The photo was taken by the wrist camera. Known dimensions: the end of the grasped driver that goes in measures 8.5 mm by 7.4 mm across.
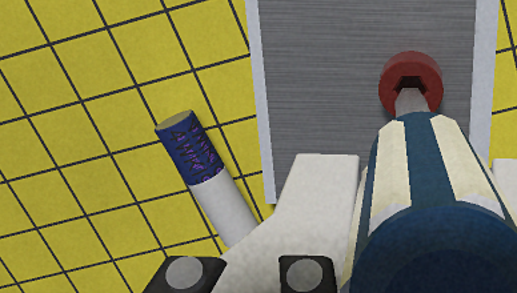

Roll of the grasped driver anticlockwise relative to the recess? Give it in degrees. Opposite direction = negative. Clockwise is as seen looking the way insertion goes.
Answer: 0
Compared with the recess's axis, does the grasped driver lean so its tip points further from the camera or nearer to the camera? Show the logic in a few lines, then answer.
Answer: If it were straight, the grasped driver would be seen about 22° from end-on
It's seen about 8° from end-on
Its back end leans 22 - 8 = 14° nearer to the camera, so its tip points further from the camera
Answer: Further
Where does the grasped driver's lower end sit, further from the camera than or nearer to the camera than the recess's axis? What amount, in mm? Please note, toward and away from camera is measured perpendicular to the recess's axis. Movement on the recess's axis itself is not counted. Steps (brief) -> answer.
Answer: Tip at (410, 100), recess at (410, 91)
Gap along the axis ≈ 6.6 mm
Pushed straight in, it lands at (410, 92)
Its miss has a component of 0.5 px further from the camera
Scale that way ≈ 3.22 px/mm
Offset = 0.5 / 3.22 = 0.2 mm
Answer: Further, 0.2 mm
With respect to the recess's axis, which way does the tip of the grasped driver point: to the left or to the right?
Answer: Left
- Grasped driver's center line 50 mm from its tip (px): (416, 134)
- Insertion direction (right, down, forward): [0.01, -0.45, 0.89]
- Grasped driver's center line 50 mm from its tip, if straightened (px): (402, 186)
